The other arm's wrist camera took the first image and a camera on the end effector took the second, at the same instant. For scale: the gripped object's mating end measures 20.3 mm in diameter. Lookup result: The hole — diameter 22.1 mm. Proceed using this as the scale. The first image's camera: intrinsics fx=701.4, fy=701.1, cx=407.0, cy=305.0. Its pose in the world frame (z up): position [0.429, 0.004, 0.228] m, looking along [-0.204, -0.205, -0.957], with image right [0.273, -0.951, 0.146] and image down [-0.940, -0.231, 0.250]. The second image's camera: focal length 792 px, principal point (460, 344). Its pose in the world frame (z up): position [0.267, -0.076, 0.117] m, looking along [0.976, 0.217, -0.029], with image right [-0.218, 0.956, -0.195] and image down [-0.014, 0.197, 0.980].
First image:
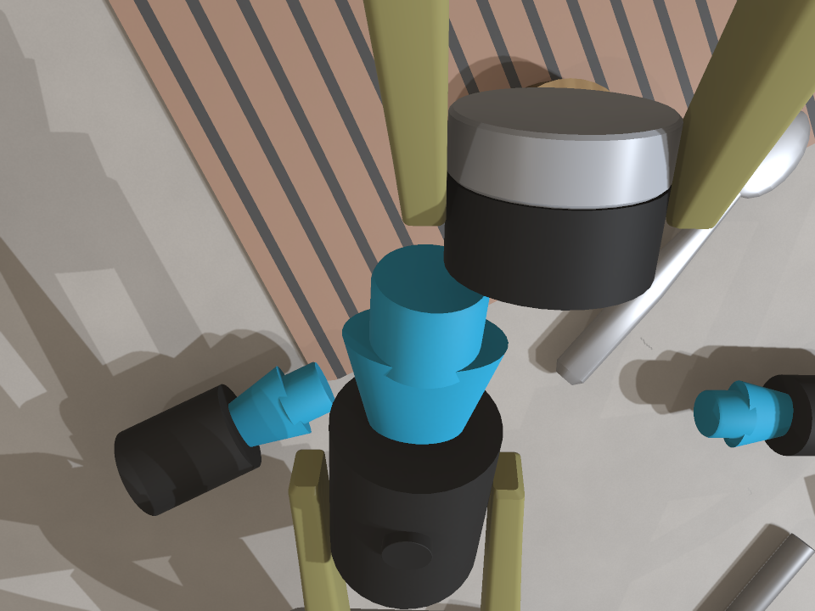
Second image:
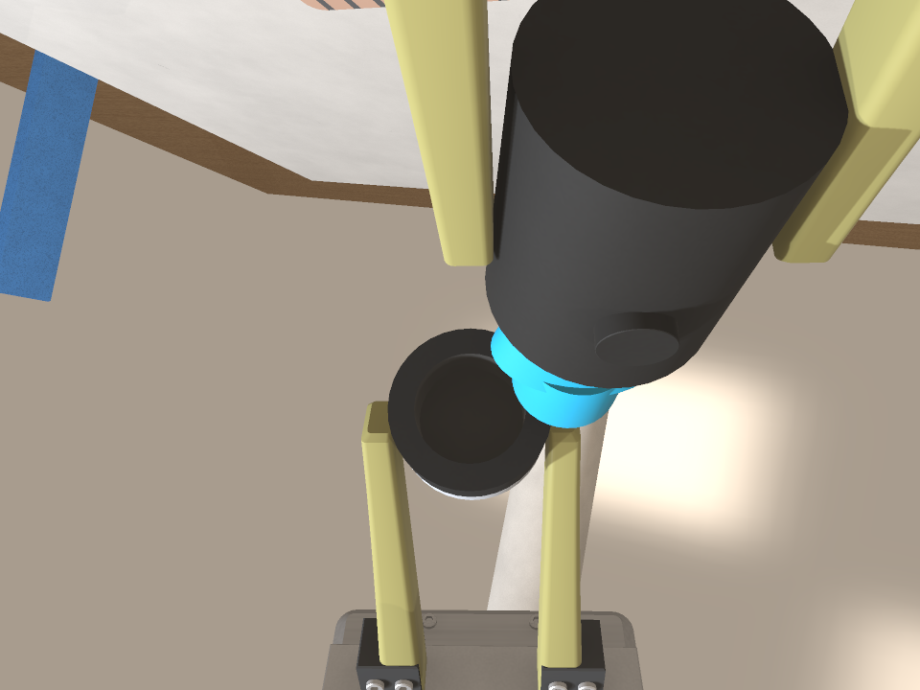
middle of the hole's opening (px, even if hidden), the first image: (546, 262)
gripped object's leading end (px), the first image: (431, 276)
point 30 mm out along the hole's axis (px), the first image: (530, 416)
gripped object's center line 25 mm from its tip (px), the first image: (420, 381)
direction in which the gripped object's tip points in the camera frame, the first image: [0.06, -0.77, -0.63]
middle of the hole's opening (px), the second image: (469, 407)
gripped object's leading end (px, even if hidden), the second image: (564, 380)
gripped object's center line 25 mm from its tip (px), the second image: (587, 317)
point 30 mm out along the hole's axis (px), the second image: (465, 373)
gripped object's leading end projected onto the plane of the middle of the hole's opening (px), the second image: (561, 385)
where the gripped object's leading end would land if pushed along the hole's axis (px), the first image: (432, 248)

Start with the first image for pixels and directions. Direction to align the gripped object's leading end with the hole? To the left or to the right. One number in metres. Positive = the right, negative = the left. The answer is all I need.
0.018

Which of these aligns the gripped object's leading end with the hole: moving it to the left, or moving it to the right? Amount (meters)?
0.018 m right

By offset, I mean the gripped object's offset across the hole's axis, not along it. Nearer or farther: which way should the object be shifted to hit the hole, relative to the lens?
Nearer

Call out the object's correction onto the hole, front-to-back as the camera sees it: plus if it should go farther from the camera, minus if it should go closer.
-3 mm

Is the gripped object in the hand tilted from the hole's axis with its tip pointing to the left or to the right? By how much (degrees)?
5° right

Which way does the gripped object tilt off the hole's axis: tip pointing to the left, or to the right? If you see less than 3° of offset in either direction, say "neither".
right

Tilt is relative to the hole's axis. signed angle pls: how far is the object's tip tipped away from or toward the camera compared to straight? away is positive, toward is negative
-11°

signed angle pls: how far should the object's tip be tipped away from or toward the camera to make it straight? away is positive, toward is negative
+11°
